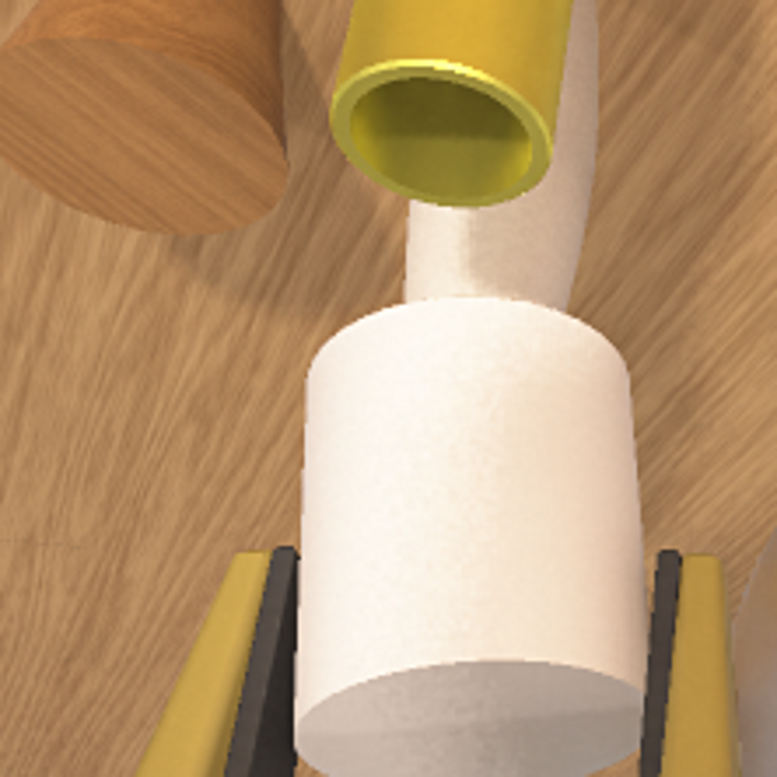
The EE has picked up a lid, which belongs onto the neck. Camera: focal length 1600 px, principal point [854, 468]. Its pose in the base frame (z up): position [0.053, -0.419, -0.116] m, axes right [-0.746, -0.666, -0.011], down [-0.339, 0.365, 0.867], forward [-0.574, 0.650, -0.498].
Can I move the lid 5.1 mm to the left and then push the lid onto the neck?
No. Swing the lid's back end 8° to the left and 3° away from the viewer, pivoting on its leading end. Then make that move, and slide it straight on.

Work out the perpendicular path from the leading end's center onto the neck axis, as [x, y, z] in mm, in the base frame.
[4.6, 2.1, 0.0]

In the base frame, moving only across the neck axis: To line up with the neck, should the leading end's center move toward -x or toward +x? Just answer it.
+x

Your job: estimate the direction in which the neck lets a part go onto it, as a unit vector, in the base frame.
[0.00, 0.00, -1.00]

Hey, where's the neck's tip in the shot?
[441, 141]

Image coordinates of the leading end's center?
[471, 388]

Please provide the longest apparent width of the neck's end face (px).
227 px

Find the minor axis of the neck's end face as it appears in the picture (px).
141 px

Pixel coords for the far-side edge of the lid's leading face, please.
[456, 468]

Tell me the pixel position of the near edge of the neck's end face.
[452, 66]

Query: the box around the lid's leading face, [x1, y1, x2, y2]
[307, 293, 628, 468]

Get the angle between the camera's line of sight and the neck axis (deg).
50°

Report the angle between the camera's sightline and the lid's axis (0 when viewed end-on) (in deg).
56°

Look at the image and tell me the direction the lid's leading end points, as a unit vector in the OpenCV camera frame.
[-0.14, -0.86, 0.50]

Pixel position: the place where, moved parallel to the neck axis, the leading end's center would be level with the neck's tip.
[507, 154]
